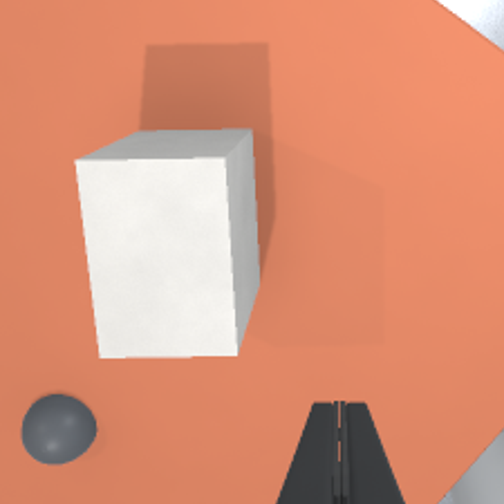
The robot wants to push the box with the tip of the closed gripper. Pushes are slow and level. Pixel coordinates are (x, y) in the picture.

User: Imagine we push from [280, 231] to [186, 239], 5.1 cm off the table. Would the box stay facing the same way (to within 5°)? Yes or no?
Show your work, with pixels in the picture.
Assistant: In the picture, it goes mostly left.
The center of mass is at [183, 232]. Projected to the push's height, it's at [178, 238].
The push's line passes through the center of mass.
Pushing left, through the center of mass, slides it with almost no turn.
Answer: Yes
